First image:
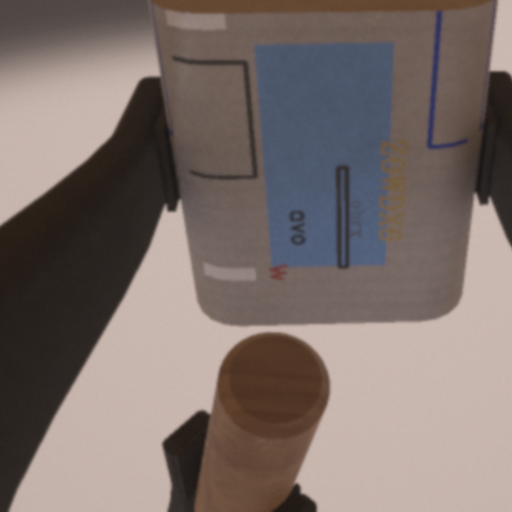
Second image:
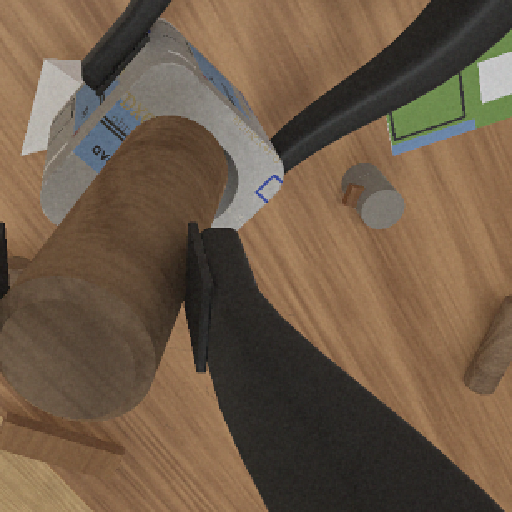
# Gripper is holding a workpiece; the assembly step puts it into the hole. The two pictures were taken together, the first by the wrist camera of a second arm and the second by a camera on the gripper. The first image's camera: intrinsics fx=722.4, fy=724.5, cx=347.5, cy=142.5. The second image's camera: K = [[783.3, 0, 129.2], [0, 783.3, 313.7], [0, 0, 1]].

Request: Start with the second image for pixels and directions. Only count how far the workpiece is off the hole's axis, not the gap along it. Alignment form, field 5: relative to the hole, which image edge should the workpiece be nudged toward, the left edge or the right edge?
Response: Right edge
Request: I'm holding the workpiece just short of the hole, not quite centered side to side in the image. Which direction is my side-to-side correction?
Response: Rightward.
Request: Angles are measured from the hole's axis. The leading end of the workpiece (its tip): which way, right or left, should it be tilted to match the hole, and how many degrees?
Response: Left, 15.5°
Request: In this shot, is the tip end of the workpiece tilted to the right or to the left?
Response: It's tilted to the right.
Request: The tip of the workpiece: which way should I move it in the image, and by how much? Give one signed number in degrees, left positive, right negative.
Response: 15.5°
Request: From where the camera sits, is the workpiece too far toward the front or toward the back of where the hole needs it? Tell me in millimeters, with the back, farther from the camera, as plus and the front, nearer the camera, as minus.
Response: -15.3 mm
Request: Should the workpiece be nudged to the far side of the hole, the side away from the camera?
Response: Yes
